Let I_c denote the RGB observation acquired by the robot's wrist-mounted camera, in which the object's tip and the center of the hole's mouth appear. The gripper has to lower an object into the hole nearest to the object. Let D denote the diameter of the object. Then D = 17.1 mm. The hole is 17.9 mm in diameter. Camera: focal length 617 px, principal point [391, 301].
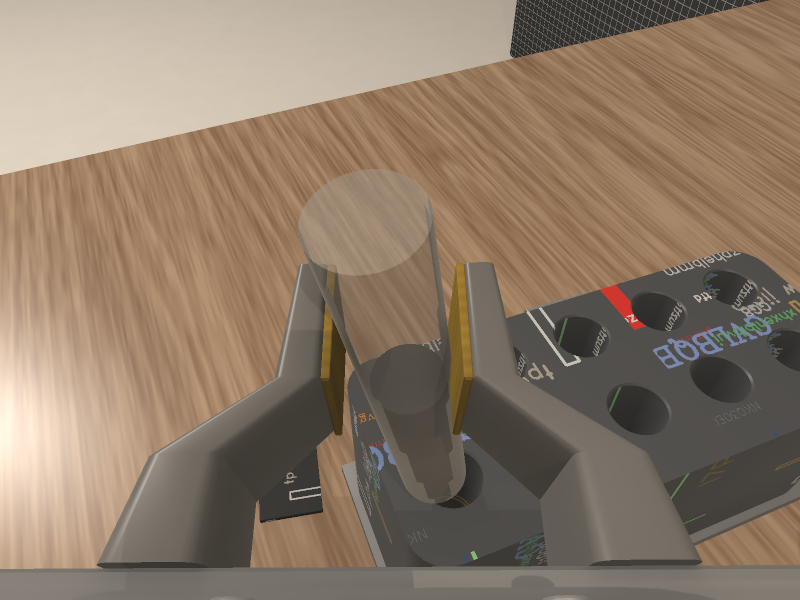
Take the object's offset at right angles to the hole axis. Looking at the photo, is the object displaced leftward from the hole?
Yes

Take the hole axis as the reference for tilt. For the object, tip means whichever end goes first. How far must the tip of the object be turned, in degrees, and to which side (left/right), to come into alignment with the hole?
6 degrees, left

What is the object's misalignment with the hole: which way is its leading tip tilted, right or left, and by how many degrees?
Right, 6 degrees

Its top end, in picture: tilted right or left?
left

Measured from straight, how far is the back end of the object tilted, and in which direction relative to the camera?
12°, toward the camera

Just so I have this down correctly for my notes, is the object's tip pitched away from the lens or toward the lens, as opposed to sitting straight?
Away

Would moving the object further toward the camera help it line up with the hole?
No
